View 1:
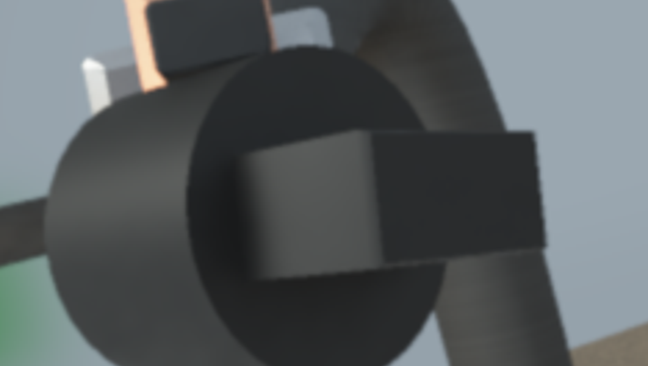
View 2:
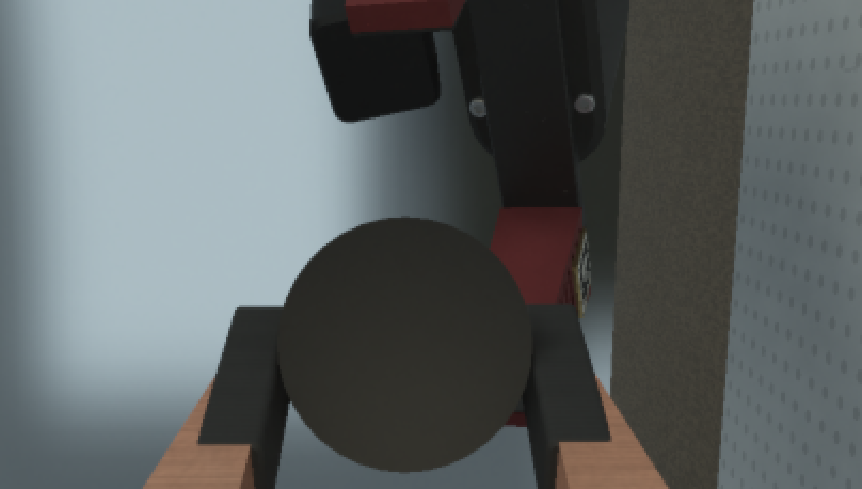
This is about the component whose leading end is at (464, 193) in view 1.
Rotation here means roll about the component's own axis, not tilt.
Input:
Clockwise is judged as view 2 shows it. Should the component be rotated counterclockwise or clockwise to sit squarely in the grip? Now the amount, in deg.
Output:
clockwise, 9.1 degrees
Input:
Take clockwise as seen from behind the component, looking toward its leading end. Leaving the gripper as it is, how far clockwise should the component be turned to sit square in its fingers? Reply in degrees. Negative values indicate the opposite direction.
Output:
9.1
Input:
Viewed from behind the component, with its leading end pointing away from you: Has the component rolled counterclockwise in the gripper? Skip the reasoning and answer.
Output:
yes
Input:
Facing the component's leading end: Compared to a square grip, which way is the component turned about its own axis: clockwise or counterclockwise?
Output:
clockwise
